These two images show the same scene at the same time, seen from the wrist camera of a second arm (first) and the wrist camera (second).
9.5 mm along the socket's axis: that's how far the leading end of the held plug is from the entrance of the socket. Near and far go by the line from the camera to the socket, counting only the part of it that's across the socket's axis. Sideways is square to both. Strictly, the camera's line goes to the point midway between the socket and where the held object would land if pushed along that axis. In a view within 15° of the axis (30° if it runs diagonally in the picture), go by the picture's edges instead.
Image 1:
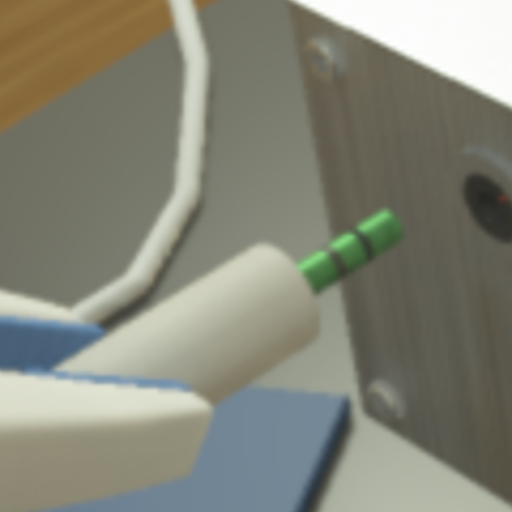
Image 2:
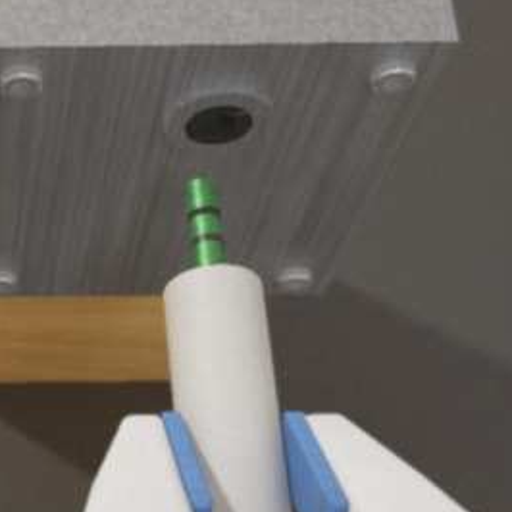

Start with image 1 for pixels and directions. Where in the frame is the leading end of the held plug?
[394, 224]

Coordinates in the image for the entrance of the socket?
[491, 208]

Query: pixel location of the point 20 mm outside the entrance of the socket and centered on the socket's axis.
[341, 318]

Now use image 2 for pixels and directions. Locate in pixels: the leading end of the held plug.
[200, 184]

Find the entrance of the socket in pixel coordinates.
[218, 125]

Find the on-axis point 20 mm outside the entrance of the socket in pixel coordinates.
[235, 277]

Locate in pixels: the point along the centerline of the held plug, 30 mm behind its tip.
[227, 424]

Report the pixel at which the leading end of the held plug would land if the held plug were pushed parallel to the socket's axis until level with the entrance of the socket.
[193, 112]

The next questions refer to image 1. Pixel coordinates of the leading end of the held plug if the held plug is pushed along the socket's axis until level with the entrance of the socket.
[464, 174]

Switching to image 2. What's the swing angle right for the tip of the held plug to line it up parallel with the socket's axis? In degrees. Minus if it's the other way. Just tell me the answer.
0.5

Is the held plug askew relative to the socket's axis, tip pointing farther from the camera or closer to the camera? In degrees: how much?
farther, 3.6°

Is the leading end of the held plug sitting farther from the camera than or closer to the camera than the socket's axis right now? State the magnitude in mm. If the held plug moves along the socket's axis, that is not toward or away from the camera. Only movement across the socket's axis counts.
closer, 3.3 mm

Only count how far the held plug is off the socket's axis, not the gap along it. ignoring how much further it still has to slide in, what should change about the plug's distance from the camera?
make it farther

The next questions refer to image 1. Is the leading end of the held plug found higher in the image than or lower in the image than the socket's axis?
higher

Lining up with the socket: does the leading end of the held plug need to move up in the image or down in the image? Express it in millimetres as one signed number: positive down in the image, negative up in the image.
4.2

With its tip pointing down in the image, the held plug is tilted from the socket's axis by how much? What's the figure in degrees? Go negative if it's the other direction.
2.8
